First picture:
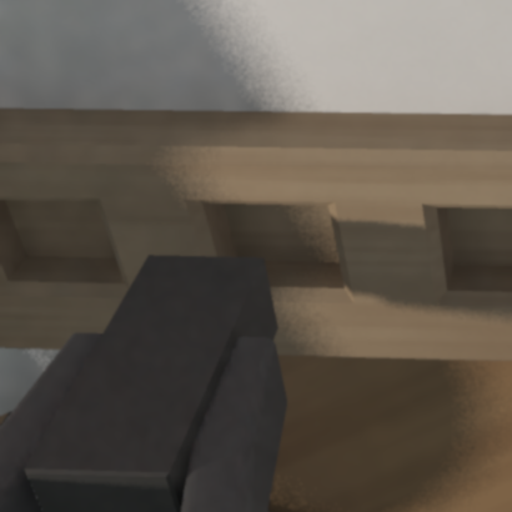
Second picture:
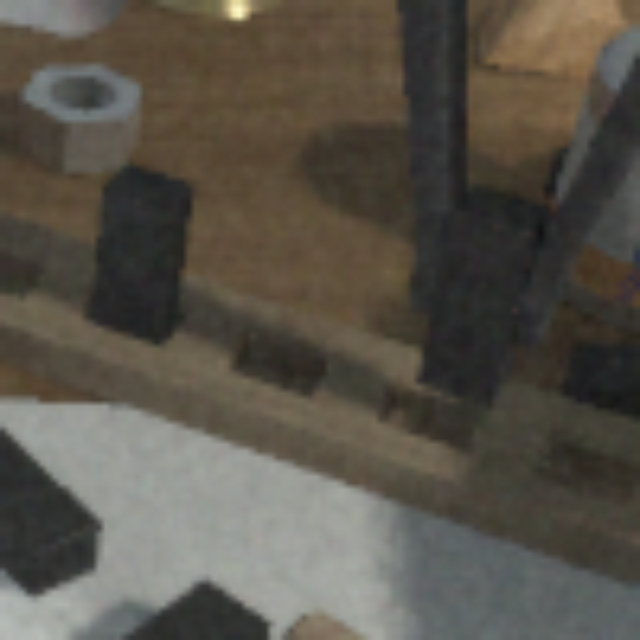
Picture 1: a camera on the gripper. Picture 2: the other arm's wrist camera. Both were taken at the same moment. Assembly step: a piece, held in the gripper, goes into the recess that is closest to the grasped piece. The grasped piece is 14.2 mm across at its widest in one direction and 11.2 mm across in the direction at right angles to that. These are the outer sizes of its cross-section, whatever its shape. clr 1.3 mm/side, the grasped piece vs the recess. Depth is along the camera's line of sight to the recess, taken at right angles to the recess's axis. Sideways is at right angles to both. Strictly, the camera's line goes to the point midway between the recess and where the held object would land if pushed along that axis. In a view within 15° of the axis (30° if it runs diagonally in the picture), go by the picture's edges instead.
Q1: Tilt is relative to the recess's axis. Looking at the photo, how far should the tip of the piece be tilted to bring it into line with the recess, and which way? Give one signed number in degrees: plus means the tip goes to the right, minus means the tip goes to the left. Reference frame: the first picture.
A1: 2°
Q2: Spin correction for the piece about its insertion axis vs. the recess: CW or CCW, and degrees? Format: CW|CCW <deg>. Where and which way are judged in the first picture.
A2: CCW 2
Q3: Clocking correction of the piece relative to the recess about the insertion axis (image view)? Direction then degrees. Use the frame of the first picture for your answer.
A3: CCW 2 deg
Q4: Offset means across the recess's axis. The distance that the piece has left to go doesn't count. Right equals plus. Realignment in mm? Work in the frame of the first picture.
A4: 4.1 mm
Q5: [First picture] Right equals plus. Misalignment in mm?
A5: -4.1 mm
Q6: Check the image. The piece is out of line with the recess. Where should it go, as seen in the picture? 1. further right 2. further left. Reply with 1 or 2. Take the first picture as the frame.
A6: 1
